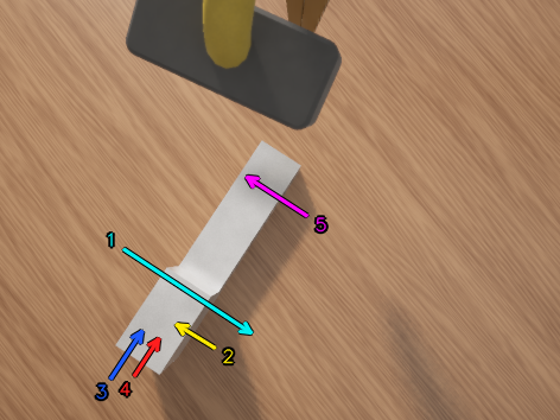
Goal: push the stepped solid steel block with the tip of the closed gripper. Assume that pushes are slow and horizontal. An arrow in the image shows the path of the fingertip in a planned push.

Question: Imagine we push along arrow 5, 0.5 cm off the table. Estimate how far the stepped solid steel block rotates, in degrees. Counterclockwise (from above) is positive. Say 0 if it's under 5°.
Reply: 19
